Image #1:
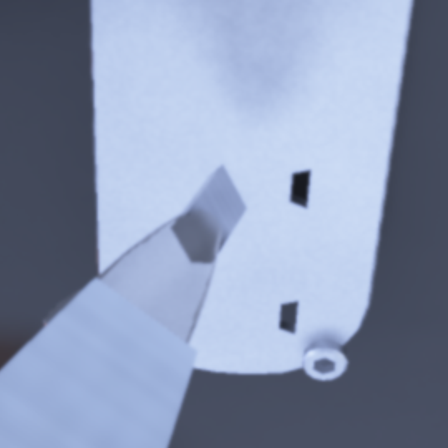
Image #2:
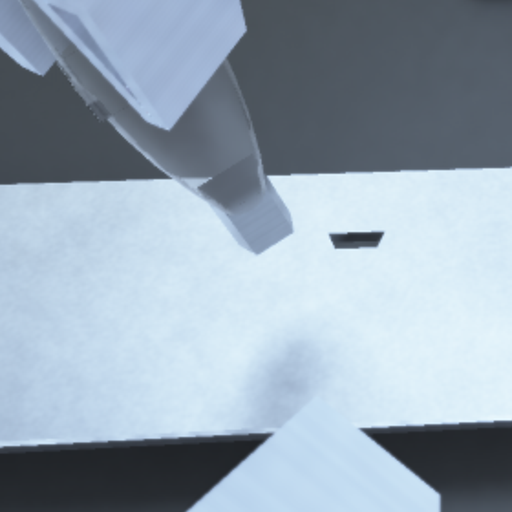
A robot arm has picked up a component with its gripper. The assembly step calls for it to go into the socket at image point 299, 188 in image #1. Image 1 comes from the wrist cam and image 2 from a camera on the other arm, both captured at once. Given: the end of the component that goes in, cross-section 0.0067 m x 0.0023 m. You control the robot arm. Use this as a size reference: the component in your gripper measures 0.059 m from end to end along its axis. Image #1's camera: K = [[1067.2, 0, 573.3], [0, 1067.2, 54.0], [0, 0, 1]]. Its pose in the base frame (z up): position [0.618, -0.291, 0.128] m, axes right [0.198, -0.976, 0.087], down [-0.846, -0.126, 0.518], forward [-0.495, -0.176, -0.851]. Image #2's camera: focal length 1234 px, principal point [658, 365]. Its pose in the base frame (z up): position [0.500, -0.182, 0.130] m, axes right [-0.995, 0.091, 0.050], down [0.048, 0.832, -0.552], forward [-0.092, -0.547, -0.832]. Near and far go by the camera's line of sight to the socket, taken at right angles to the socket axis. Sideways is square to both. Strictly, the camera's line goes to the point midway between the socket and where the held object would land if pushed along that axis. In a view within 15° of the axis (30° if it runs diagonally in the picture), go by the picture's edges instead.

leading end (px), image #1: [227, 188]
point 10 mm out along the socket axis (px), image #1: [289, 236]
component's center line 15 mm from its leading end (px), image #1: [180, 255]
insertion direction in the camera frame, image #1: [-0.09, -0.52, 0.85]
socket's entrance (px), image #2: [356, 240]
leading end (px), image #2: [270, 237]
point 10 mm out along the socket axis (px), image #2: [343, 185]
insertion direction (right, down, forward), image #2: [-0.05, 0.55, 0.83]
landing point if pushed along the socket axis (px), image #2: [289, 294]
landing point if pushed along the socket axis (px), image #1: [242, 137]

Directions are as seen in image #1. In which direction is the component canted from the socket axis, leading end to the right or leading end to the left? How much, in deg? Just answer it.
right, 10.0 deg

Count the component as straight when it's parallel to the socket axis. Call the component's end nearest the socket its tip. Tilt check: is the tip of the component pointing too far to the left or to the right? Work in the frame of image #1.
right

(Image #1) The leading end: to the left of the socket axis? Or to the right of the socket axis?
left

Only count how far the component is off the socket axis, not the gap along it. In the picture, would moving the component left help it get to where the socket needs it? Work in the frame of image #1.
No

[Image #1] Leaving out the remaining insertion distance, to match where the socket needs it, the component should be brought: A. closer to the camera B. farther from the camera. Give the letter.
B

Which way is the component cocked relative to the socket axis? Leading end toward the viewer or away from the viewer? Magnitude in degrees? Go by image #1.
away, 5.7 deg

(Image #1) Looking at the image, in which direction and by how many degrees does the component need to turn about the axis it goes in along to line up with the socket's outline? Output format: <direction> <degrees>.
clockwise 31.5

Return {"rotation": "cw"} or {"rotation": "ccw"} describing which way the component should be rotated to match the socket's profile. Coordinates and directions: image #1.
{"rotation": "cw"}
